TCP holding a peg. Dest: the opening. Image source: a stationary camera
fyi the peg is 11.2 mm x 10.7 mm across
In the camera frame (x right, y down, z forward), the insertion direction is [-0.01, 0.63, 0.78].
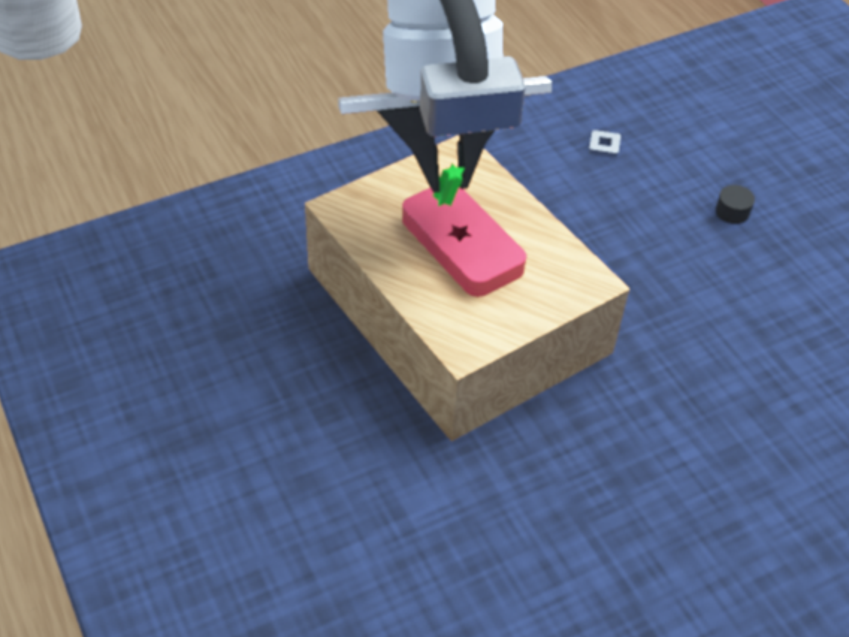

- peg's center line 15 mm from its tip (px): [449, 183]
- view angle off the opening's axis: 45 degrees

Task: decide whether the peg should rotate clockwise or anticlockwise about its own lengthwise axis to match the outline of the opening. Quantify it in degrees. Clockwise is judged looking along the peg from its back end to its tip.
23 degrees anticlockwise

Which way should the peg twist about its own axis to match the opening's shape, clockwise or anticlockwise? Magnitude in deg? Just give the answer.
23 degrees anticlockwise
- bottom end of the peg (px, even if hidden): [443, 199]

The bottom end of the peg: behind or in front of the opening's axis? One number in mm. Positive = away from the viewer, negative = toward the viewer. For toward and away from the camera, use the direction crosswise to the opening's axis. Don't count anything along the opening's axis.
4.2

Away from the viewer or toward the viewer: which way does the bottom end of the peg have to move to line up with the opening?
toward

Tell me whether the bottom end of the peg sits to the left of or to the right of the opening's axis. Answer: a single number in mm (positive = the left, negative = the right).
9.9

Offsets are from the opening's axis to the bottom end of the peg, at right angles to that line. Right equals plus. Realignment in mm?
9.9 mm
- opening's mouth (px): [459, 232]
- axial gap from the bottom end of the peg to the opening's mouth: 19.0 mm
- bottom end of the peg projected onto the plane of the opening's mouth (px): [441, 225]
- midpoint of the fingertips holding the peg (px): [449, 189]

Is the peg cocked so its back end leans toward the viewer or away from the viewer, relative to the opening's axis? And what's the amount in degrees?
12 degrees toward

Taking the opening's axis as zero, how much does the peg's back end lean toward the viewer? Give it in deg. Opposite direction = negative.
12

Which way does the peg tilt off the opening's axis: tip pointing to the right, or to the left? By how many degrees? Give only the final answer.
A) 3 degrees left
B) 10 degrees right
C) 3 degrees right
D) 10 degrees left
D

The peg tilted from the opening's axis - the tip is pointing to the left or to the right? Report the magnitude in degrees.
10 degrees left
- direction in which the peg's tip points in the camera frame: [-0.17, 0.43, 0.89]
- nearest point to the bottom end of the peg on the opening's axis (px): [461, 206]
